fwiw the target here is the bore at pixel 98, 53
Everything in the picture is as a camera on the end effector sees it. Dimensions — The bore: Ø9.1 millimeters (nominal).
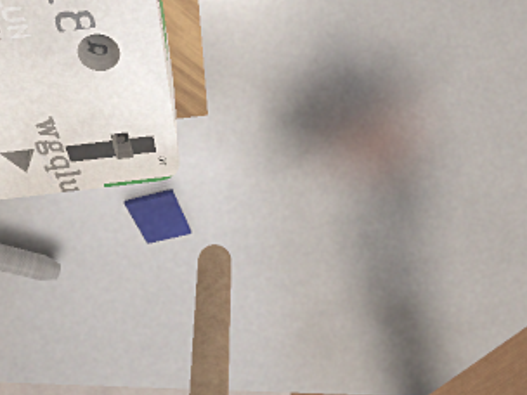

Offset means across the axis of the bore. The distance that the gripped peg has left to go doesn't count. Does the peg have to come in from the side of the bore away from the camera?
Yes

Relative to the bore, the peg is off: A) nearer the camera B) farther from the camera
B

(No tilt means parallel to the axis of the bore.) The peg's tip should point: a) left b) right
a

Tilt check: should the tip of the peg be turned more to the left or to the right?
left

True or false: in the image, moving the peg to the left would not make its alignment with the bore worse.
True

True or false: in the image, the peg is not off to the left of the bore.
True

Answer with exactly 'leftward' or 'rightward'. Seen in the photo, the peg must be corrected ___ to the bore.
leftward
